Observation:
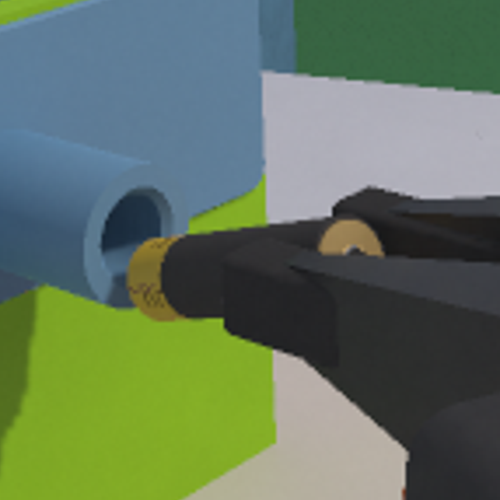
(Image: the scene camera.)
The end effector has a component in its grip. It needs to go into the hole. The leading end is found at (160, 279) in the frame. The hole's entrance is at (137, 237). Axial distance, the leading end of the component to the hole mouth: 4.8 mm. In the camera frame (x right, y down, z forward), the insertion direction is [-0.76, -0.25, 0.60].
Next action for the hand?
Swing the component's rear end 13° down in the image and 16° farther from the camera, pivoting on its leading end. Move the component 6 mm up in the image and 3 mm closer to the camera. Then push it straight in.

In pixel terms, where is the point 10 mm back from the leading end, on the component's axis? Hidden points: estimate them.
(194, 276)

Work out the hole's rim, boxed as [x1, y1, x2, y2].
[106, 195, 167, 279]

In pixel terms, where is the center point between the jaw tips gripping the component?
(300, 257)

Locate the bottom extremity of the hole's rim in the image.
(124, 278)

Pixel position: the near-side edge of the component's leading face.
(126, 272)

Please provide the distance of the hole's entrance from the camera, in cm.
29.8 cm

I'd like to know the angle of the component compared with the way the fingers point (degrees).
21

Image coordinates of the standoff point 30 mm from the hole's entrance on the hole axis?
(270, 277)

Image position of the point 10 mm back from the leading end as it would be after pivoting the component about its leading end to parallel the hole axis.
(203, 293)

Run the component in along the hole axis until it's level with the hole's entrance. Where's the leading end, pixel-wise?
(140, 273)
